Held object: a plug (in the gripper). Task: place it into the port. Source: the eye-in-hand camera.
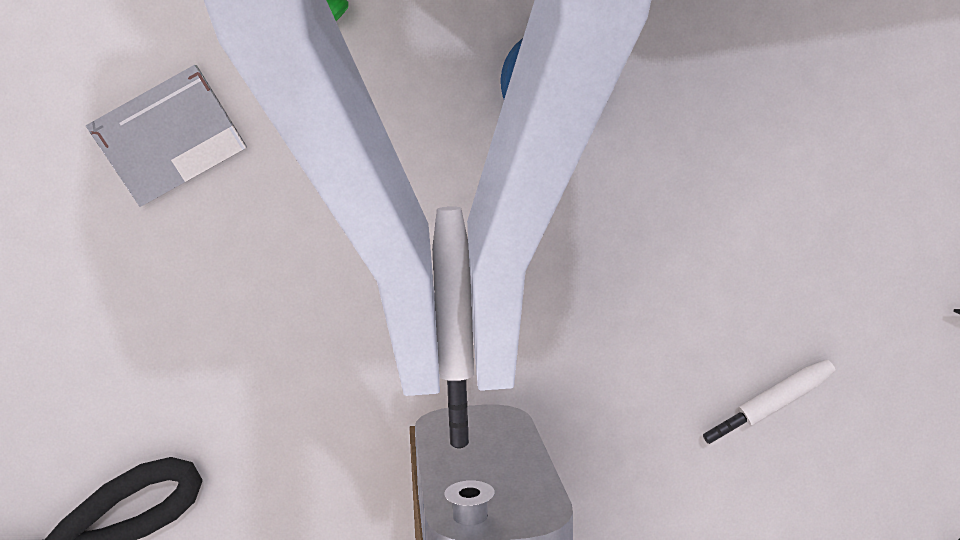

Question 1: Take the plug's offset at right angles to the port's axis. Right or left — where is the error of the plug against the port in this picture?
Left
